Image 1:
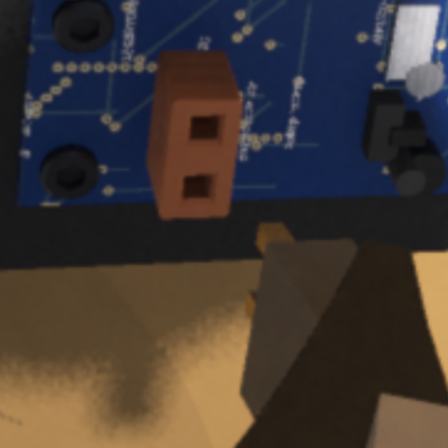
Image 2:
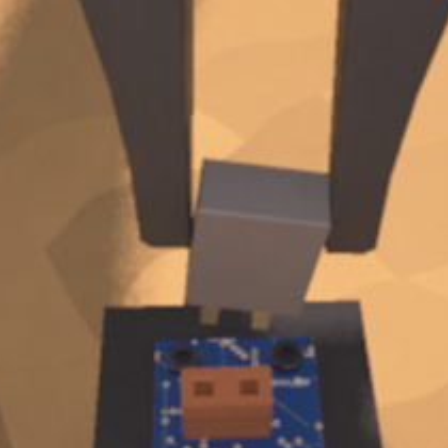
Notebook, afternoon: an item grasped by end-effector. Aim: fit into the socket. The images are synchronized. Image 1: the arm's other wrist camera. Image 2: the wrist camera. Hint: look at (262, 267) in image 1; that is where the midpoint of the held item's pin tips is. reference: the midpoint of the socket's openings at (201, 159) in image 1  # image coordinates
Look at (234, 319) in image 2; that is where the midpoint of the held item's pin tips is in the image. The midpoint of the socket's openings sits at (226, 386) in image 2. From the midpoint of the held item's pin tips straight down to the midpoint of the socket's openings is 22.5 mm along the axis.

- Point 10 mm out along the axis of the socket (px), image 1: (216, 210)
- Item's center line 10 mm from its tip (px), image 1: (294, 315)
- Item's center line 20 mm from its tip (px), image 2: (252, 245)
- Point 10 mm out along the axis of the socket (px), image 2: (225, 352)
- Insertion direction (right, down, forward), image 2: [-0.01, 0.68, 0.74]
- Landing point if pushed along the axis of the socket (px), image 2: (234, 398)
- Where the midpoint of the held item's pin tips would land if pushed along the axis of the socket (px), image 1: (225, 149)
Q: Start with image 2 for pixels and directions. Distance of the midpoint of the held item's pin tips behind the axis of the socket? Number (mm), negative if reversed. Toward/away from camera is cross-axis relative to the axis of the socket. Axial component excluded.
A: -3
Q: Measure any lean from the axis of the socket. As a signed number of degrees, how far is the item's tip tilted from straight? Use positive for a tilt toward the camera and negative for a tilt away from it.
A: -6°
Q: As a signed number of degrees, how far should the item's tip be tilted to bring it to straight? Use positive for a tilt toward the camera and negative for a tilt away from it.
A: +6°
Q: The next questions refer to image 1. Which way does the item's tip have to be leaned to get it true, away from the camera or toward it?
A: Toward
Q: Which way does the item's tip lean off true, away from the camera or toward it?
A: Away
